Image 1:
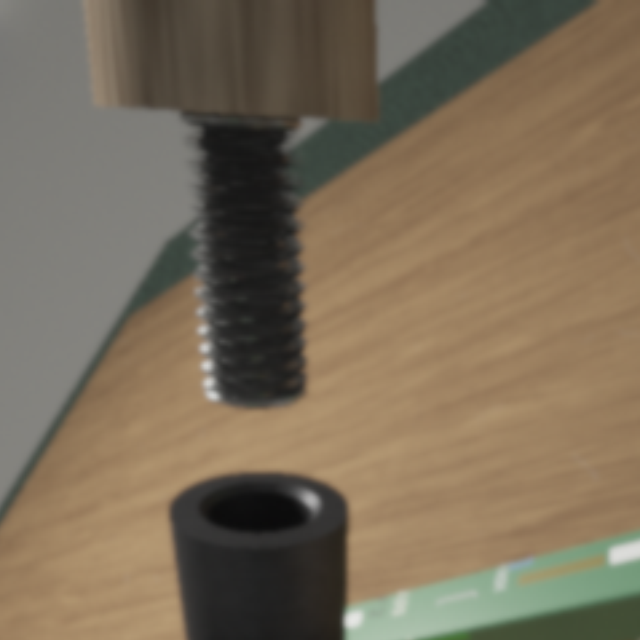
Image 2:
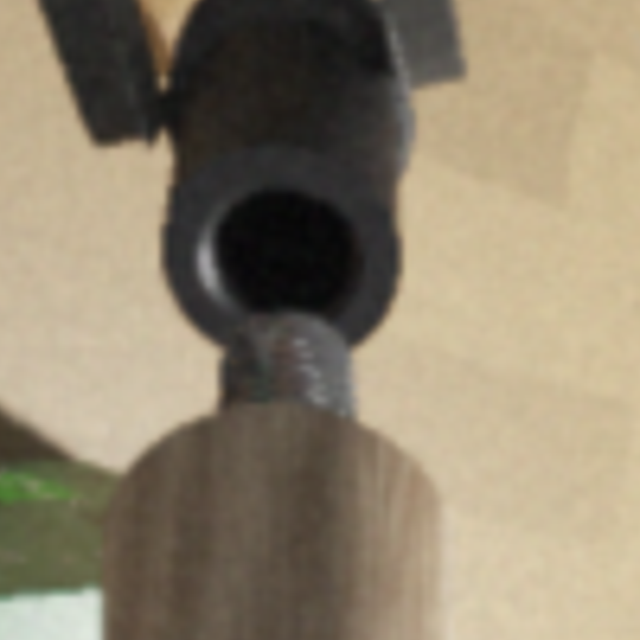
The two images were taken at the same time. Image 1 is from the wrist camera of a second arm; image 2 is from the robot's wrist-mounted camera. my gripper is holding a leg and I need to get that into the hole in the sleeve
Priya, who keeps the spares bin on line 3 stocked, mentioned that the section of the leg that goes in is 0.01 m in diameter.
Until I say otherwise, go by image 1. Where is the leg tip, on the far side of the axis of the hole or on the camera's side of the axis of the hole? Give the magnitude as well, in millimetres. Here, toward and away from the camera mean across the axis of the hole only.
Far side, 3 mm

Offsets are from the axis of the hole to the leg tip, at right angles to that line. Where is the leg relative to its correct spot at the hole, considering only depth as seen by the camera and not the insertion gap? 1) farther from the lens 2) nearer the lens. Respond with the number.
1
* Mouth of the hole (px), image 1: (260, 505)
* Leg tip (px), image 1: (257, 394)
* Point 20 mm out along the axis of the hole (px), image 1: (247, 289)
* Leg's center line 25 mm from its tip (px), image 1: (238, 66)
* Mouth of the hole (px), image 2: (281, 262)
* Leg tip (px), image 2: (288, 370)
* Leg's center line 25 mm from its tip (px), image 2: (281, 584)
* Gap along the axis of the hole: 10 mm
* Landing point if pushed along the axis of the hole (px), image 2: (291, 301)
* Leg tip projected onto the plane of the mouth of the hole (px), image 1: (262, 492)

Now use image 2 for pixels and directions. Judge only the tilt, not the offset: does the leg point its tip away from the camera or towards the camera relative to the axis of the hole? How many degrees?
Towards, 1°
